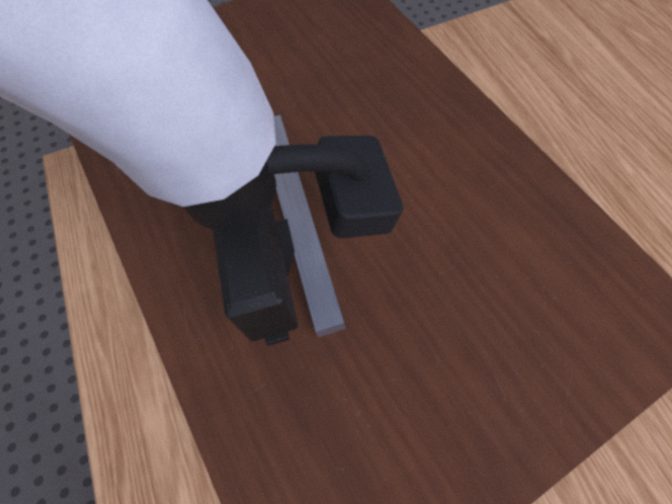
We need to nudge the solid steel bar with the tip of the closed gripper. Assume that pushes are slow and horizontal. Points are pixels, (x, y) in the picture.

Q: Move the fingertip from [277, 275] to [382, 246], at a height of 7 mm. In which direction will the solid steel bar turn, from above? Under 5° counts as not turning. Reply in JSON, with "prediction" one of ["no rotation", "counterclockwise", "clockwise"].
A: {"prediction": "counterclockwise"}
